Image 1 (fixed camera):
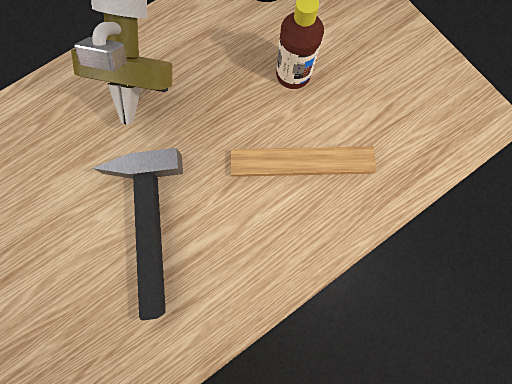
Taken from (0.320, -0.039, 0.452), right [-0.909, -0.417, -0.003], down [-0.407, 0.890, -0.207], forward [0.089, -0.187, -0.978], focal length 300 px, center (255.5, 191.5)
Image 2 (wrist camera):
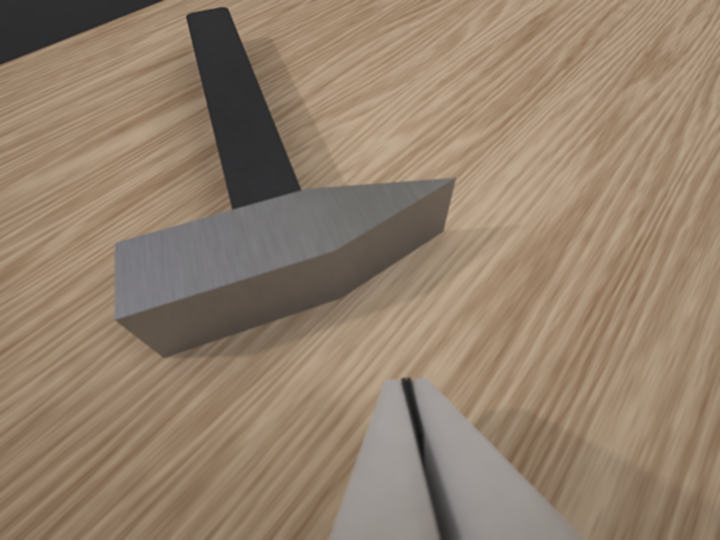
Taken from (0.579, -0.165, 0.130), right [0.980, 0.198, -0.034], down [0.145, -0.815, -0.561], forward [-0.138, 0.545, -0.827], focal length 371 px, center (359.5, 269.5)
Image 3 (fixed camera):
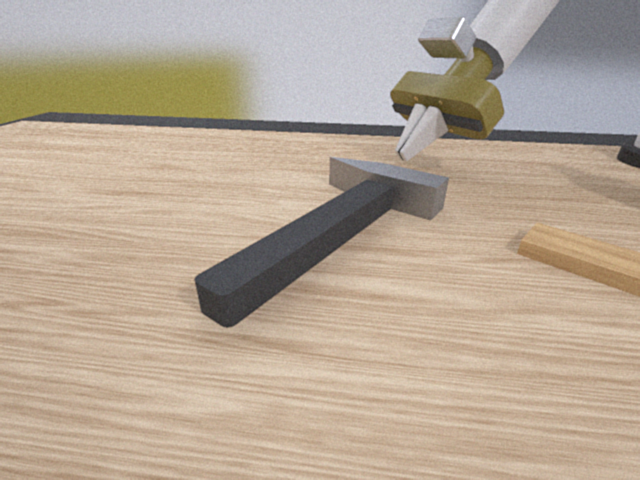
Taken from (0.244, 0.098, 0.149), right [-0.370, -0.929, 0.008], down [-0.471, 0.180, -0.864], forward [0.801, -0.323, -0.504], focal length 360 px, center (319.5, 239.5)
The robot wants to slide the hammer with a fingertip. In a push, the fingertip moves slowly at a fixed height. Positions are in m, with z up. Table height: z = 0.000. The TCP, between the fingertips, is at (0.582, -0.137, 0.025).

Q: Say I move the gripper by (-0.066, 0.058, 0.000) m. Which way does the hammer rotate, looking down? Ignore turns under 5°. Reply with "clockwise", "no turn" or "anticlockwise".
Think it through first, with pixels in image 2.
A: The push goes from (406, 402) to (255, 216).
In image 2, it goes mostly up.
The center of mass is at (270, 239). Projected to the push's height, it's at (264, 223).
The push's line passes through the center of mass.
Pushing up, through the center of mass, slides it with almost no turn.
Answer: no turn
